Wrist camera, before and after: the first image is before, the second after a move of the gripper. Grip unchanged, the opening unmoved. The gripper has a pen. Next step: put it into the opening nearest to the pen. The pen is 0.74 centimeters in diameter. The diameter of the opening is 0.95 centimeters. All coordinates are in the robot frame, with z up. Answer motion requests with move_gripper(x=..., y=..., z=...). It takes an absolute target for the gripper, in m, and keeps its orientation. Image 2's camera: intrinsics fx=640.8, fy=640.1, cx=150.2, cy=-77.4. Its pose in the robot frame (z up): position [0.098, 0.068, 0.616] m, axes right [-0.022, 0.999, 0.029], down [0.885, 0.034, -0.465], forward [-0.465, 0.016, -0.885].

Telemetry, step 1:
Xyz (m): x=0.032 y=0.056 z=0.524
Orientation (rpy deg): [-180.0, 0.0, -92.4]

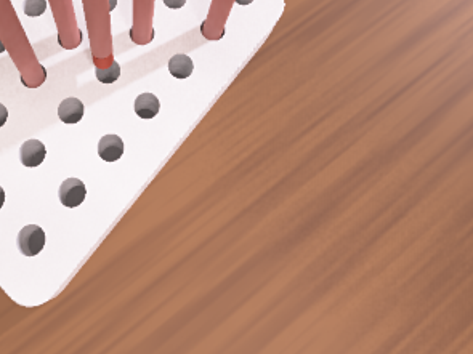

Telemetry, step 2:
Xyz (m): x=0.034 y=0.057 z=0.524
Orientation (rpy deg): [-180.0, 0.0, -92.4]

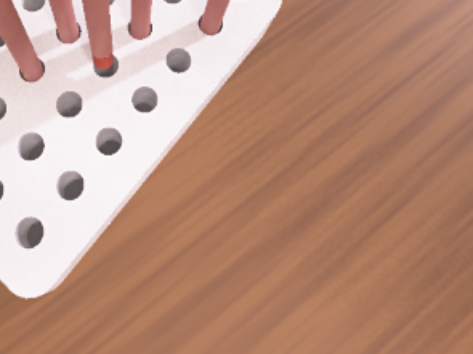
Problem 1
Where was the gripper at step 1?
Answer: x=0.032 y=0.056 z=0.524
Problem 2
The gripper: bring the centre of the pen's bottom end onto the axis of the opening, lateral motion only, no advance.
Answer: move_gripper(x=0.033, y=0.058, z=0.524)
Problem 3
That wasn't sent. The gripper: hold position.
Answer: move_gripper(x=0.034, y=0.057, z=0.524)
